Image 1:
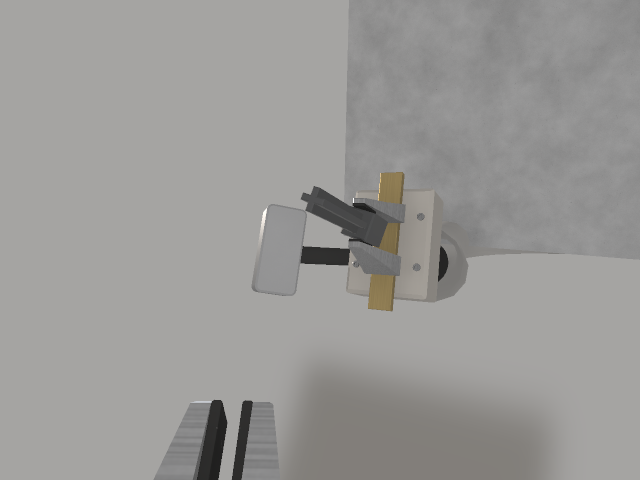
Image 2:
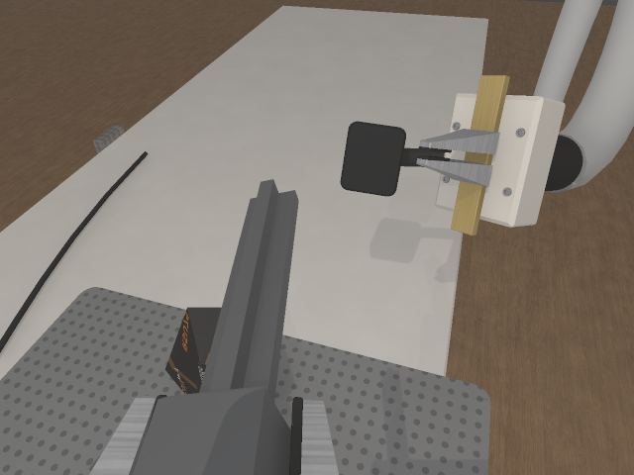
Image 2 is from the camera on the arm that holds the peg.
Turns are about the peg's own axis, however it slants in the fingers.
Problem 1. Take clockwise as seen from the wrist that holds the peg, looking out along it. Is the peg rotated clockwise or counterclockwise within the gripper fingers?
Counterclockwise
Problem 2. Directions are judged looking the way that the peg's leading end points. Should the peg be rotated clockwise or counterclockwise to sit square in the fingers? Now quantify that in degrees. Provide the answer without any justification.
Clockwise, 16 degrees
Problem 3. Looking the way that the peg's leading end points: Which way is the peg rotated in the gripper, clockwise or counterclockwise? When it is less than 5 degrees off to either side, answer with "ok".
Counterclockwise
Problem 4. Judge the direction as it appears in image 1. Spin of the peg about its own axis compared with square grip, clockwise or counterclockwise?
Clockwise
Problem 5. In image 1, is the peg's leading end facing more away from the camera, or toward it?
Toward
